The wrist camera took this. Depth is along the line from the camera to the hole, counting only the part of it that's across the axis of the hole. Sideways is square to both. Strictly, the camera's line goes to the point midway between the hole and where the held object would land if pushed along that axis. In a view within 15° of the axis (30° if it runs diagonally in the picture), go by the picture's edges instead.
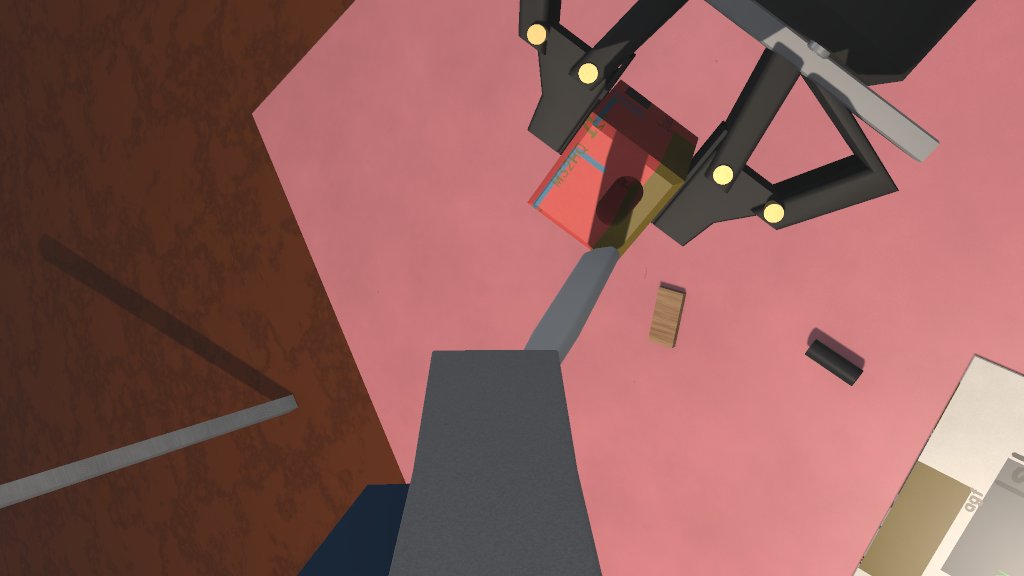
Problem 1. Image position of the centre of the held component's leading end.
x=603, y=250
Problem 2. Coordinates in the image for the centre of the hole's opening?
x=619, y=201
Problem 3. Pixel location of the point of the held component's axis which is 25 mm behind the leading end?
x=582, y=287
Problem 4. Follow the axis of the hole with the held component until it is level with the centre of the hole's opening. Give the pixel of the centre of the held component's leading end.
x=604, y=250
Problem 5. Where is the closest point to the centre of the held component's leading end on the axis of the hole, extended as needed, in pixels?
x=619, y=201
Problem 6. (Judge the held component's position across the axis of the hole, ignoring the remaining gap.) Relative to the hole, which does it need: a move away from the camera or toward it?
toward
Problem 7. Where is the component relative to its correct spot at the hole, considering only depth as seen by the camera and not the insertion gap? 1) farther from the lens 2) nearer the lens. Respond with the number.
1
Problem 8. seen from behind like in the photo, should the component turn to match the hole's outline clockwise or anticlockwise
anticlockwise
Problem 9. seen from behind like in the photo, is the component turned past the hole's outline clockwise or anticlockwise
clockwise
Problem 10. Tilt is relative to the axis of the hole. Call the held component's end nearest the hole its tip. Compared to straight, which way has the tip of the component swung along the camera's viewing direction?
Away from the camera
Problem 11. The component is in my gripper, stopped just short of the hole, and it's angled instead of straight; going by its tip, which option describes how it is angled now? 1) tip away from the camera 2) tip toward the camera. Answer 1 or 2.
1
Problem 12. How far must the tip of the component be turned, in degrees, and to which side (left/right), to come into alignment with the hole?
2 degrees, left
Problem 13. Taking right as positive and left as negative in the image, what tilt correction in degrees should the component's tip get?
-2°
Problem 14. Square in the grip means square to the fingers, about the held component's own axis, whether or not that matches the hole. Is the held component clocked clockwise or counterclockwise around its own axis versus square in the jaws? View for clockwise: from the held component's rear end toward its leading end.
counterclockwise
